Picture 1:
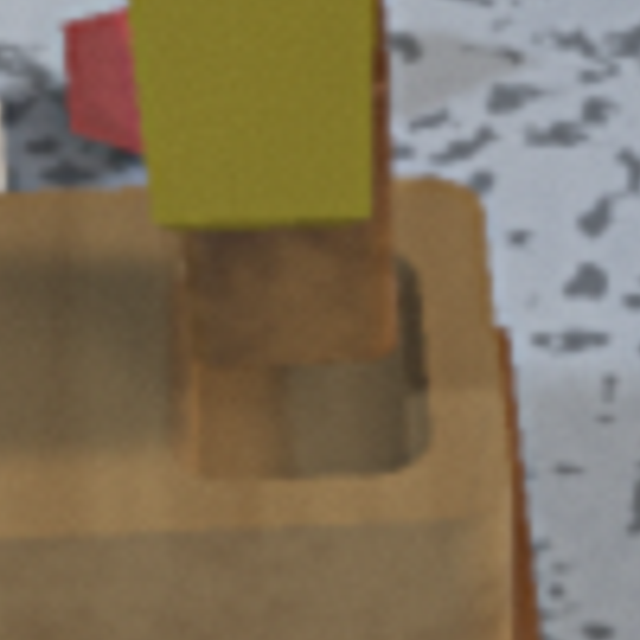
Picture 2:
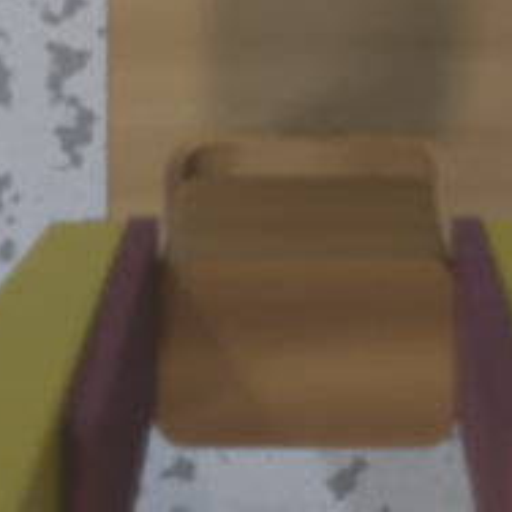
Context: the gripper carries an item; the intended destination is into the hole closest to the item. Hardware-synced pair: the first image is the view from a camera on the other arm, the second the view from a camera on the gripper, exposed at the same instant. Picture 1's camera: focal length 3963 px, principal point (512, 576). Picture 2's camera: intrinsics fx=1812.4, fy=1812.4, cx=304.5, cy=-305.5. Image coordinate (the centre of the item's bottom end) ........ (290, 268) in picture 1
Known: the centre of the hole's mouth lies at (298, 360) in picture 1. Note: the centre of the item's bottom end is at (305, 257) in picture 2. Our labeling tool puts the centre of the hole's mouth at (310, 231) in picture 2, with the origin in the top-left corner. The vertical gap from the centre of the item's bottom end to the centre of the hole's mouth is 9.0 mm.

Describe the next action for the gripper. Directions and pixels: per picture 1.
It's lined up and straight, so slide it straight in.
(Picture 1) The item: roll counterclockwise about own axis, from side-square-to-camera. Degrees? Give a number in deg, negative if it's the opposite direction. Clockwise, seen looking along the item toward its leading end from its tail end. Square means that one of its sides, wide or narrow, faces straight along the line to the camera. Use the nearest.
0
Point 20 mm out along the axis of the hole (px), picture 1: (288, 141)
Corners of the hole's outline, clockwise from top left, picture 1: (190, 266), (397, 258), (412, 460), (192, 469)
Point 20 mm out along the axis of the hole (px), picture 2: (310, 302)
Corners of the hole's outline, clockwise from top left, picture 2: (181, 146), (438, 146), (438, 316), (181, 315)
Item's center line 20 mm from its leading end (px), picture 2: (305, 337)
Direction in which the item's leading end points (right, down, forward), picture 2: [0.00, 0.00, 1.00]
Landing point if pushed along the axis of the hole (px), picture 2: (305, 228)
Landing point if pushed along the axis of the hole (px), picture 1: (294, 364)
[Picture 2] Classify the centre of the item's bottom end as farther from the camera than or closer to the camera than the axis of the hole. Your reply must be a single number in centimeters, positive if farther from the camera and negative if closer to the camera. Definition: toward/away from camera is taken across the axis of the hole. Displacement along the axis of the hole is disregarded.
-0.03
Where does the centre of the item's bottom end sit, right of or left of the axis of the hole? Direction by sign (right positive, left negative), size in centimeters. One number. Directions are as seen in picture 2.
-0.05
